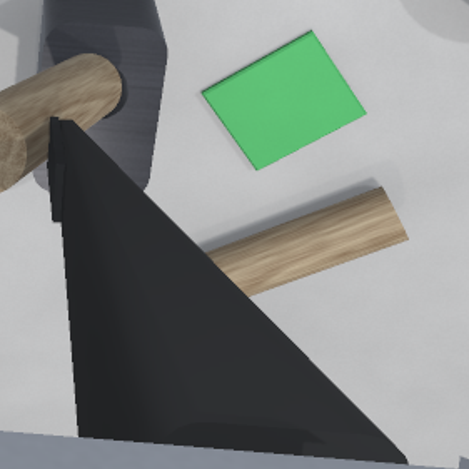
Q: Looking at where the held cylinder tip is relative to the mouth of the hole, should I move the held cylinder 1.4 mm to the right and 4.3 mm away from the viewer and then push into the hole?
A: No. Swing the held cylinder's back end 15° to the right and 19° away from the viewer, pivoting on its tip. Then make that move, and push it straight in.

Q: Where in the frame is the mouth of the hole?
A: (95, 91)

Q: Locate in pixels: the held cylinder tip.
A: (89, 85)

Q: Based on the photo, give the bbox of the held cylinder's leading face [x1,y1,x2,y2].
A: [57, 53, 121, 118]

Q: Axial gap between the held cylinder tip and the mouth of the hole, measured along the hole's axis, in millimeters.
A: 5.0 mm

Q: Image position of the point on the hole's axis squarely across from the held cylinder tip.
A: (96, 101)

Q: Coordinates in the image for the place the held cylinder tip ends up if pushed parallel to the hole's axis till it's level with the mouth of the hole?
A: (88, 76)

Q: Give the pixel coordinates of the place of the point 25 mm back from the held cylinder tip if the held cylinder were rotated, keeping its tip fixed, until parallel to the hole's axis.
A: (93, 138)
